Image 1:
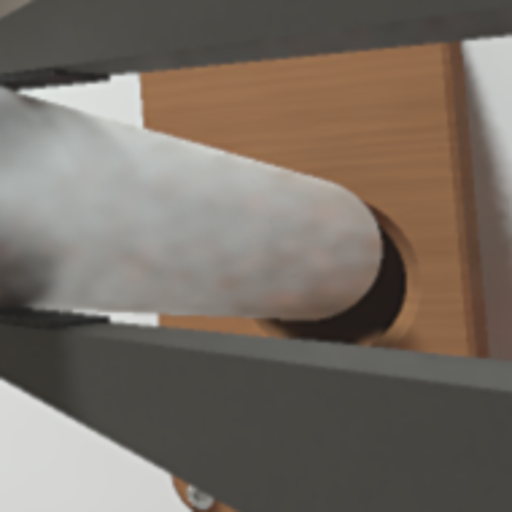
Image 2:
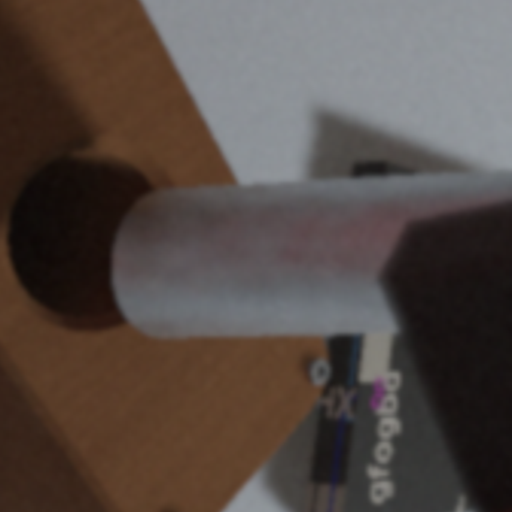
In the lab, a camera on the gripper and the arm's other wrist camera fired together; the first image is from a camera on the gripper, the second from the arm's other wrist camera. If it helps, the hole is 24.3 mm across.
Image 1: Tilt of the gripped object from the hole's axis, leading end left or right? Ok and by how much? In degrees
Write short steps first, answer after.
Leading end at (304, 248)
50 mm back along its center line: (150, 224)
If it were straight, that would be at (230, 266)
The difference has a component of 82.1 px left
At about 8.96 px/mm, that's 82.1 / 8.96 = 9.2 mm
Its tail end leans asin(9.2 / 50) = 11° that way, so its leading end points right
Answer: right, 11°
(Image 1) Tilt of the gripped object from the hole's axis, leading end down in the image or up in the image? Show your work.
Leading end at (304, 248)
50 mm back along its center line: (150, 224)
If it were straight, that would be at (230, 266)
The difference has a component of 39.9 px up in the image
At about 8.63 px/mm, that's 39.9 / 8.63 = 4.6 mm
Its tail end leans asin(4.6 / 50) = 5° that way, so its leading end points down in the image
Answer: down
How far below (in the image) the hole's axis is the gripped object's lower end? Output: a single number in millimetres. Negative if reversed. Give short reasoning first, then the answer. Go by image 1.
Leading end at (304, 248), hole at (318, 280)
Gap along the axis ≈ 10.2 mm
Pushed straight in, it lands at (315, 246)
Its miss has a component of 34.5 px up in the image
Scale that way ≈ 6.34 px/mm
Offset = 34.5 / 6.34 = 5.4 mm
Answer: -5.4
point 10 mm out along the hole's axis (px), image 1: (307, 285)
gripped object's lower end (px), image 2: (168, 262)
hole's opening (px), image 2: (100, 233)
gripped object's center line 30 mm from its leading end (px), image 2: (359, 255)
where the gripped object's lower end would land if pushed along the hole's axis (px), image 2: (119, 263)
